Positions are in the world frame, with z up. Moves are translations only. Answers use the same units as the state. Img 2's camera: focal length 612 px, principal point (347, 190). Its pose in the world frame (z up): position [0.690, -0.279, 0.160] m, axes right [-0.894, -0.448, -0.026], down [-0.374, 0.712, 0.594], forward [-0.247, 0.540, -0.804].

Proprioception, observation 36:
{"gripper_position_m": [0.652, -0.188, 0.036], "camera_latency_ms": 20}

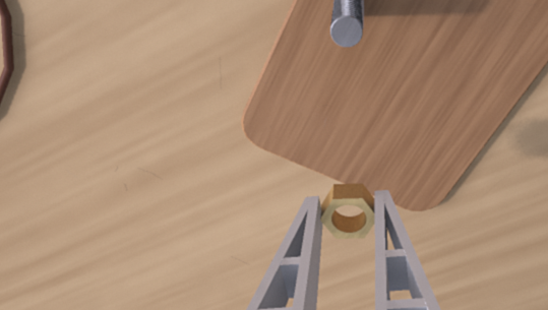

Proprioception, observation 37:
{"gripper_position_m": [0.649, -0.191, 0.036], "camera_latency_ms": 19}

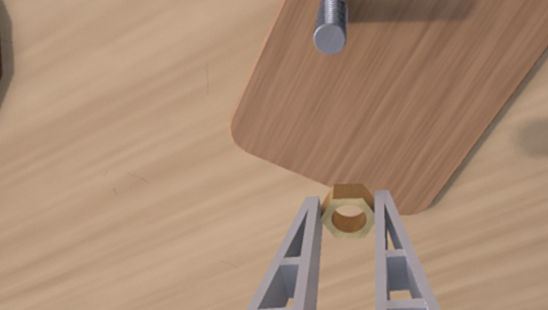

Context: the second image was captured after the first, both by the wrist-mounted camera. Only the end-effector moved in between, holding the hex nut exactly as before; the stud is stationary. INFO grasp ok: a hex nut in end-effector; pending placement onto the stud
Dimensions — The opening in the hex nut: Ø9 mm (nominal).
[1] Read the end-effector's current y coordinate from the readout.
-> -0.191 m
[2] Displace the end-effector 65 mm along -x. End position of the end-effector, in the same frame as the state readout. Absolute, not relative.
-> [0.584, -0.191, 0.036]
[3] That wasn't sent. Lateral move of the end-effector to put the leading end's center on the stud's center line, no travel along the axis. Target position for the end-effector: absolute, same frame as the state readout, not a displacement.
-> [0.672, -0.225, 0.036]
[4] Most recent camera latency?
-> 19 ms
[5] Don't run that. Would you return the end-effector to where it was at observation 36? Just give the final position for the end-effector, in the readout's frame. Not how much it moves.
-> [0.652, -0.188, 0.036]
